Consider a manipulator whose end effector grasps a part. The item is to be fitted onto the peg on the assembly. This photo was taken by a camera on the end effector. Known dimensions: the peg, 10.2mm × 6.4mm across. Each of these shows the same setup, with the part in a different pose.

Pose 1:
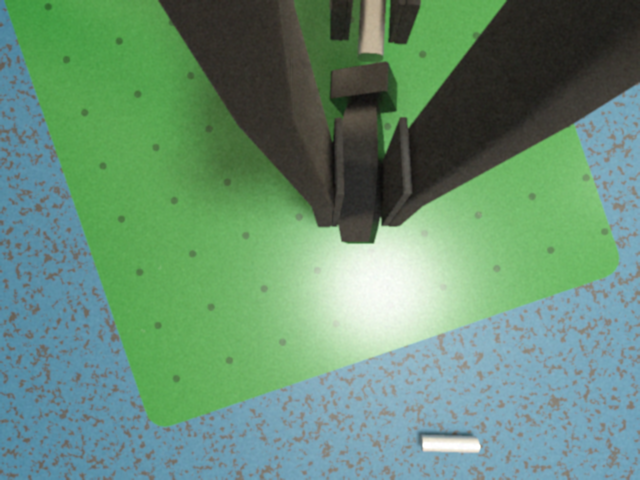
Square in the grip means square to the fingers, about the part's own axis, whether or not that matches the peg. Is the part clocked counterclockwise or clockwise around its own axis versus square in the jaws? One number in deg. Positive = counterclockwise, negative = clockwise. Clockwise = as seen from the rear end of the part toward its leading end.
23
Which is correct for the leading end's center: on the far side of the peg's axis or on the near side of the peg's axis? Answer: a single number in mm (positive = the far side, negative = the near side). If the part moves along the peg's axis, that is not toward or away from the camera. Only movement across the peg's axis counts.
-0.2
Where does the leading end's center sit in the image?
(364, 77)
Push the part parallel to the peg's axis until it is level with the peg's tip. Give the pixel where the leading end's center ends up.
(366, 57)

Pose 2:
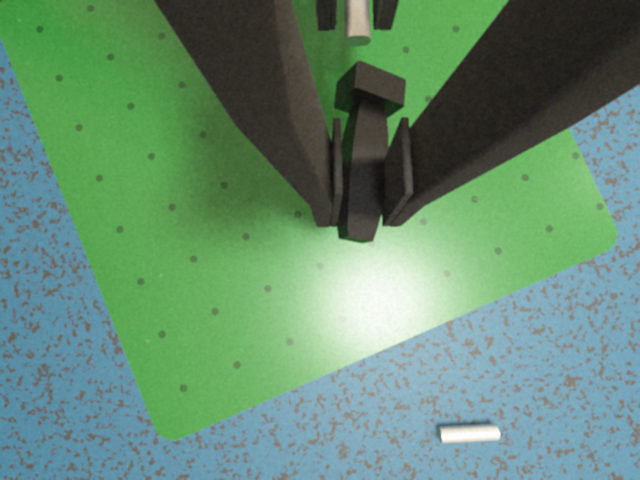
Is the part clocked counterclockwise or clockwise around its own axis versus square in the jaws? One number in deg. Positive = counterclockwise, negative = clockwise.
-25
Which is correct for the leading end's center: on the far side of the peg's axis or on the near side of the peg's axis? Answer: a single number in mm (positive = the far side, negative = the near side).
0.9
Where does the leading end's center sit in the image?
(370, 81)
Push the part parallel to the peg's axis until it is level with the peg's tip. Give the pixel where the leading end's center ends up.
(369, 41)
